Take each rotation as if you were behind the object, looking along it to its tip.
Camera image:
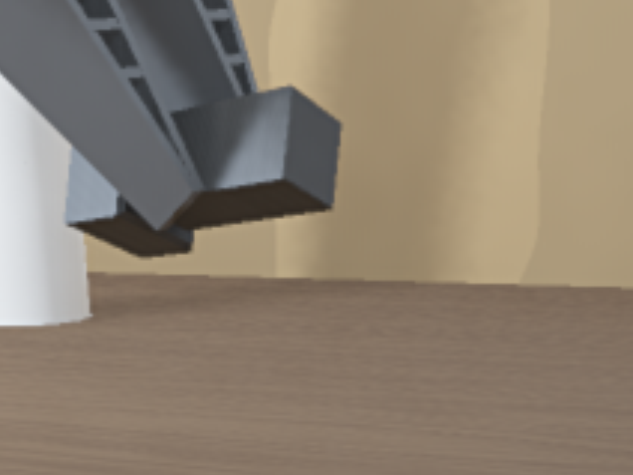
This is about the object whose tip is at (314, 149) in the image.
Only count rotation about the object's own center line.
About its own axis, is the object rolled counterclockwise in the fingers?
yes
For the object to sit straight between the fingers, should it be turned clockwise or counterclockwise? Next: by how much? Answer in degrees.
clockwise, 28°
